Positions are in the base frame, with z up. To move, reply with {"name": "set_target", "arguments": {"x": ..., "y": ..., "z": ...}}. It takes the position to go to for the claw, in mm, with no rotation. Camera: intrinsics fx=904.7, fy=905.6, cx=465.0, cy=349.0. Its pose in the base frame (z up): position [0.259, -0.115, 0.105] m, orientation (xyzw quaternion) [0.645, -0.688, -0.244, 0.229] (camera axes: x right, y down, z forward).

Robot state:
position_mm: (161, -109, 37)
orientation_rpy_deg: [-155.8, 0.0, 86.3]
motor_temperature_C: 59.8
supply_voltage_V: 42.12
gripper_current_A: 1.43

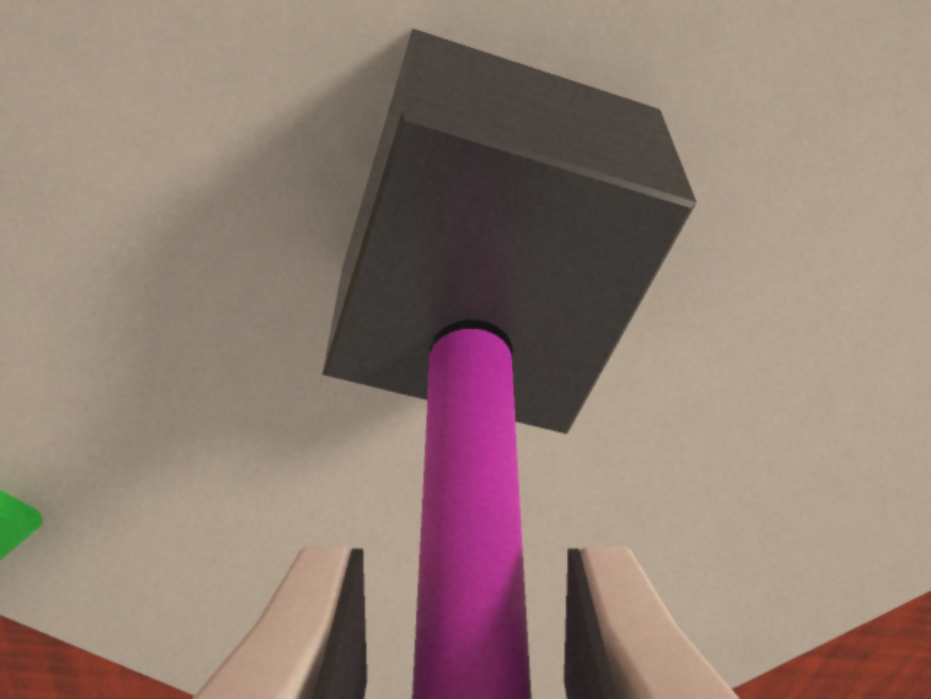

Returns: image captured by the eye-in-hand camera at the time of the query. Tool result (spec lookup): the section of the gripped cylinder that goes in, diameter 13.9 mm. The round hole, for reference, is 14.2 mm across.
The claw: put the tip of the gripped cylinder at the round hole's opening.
{"name": "set_target", "arguments": {"x": 161, "y": -109, "z": 35}}
